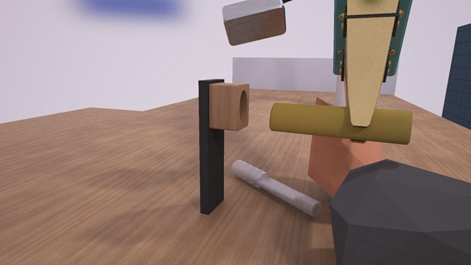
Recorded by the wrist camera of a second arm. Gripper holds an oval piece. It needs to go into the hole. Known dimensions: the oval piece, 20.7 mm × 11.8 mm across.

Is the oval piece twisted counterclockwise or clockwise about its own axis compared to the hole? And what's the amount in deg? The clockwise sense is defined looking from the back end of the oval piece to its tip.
Clockwise, 25.0°

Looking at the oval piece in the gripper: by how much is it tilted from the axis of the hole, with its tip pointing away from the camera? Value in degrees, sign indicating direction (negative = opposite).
3.8

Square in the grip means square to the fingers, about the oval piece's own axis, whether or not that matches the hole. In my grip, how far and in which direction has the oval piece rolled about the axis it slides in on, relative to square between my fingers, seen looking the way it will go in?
24.6° counterclockwise

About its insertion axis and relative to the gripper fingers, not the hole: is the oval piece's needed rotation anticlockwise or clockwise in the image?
clockwise

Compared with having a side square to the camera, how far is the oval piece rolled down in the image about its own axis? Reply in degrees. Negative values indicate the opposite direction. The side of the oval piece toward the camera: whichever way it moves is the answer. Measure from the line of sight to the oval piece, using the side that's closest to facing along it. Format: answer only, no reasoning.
-14.5

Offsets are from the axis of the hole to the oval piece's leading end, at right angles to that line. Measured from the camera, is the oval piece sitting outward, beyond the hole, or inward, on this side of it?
Outward

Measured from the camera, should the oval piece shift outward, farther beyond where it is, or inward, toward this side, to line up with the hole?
Inward

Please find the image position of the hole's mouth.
(243, 106)

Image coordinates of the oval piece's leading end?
(272, 116)

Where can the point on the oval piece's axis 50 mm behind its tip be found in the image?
(347, 122)

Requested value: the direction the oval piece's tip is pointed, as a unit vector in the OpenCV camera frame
[-0.90, -0.10, 0.44]

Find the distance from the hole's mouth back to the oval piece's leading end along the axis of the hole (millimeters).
19.4 mm

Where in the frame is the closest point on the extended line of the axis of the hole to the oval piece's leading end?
(269, 108)

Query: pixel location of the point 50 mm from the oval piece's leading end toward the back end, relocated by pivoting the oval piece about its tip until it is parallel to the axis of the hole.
(347, 123)

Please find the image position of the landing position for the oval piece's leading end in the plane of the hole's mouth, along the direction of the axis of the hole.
(246, 114)
